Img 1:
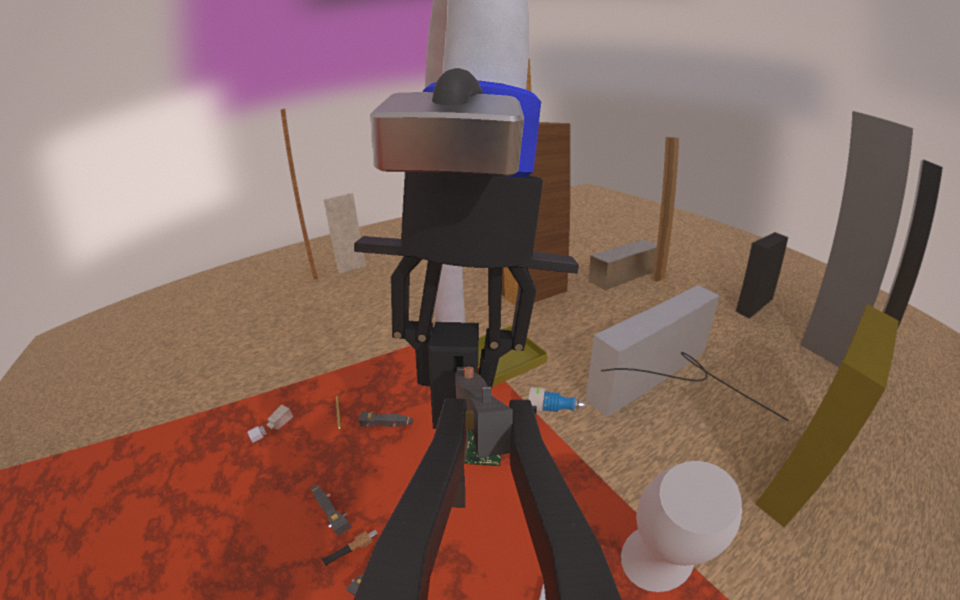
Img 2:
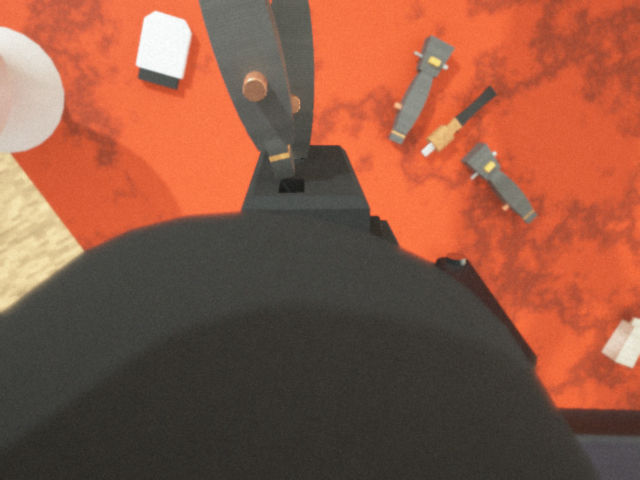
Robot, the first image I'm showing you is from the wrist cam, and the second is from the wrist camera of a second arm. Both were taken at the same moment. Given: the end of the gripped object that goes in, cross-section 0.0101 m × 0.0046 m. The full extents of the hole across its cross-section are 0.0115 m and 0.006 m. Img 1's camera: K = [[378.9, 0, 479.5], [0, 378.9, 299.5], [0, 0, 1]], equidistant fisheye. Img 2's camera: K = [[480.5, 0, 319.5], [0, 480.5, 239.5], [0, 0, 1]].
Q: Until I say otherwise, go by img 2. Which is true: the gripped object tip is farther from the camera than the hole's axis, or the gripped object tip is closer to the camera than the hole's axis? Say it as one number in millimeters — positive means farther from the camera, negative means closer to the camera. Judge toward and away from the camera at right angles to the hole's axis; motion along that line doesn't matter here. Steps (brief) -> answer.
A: Img 2: tip at [285, 169], hole at [291, 185]
Img 1: tip at [460, 375], hole at [458, 364]
Let g be the gap along the axis, d the offset away from img 2's camera, and s the offset to the right in img 2
s ≈ -1.4 mm
In img 2 it looks 4.1 mm out along the axis: 0.96 g + 0.27 d = 4.1
In img 1 it looks 5.7 mm out along the axis: 0.51 g + 0.85 d + 0.12 s = 5.7
Solving: g = 2.8 mm, d = 5.2 mm
Final answer: +5.2

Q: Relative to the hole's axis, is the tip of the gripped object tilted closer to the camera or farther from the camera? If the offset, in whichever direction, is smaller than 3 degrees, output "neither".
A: farther

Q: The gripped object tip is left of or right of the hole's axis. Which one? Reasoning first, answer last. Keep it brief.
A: Tip at [285, 169], hole at [291, 185]
Gap along the axis ≈ 2.8 mm
Pushed straight in, it lands at [285, 180]
Its miss has a component of 5.7 px left
Scale that way ≈ 4.15 px/mm
Offset = 5.7 / 4.15 = 1.4 mm
Final answer: left

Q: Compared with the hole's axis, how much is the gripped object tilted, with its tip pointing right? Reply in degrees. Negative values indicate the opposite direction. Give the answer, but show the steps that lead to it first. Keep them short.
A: Tip at [285, 169]
30 mm back along its center line: [248, 43]
If it were straight, that would be at [282, 35]
The difference has a component of 33.3 px left
At about 4.69 px/mm, that's 33.3 / 4.69 = 7.1 mm
Its tail end leans asin(7.1 / 30) = 14° that way, so its tip points right
Final answer: +14

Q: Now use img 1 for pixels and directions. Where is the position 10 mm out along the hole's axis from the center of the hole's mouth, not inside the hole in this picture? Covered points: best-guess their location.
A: [457, 373]

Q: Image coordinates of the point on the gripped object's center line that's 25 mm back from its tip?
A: [469, 390]

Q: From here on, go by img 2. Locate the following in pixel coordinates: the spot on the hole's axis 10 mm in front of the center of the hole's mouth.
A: [290, 143]

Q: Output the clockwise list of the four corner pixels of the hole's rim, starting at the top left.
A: [279, 179], [304, 179], [304, 192], [278, 192]

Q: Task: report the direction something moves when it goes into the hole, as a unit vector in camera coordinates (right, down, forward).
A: [0.00, 0.92, 0.38]

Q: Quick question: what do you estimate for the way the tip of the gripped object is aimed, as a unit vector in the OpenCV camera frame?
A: [0.22, 0.78, 0.58]

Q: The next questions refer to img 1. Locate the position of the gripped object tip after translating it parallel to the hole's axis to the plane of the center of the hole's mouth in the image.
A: [461, 372]
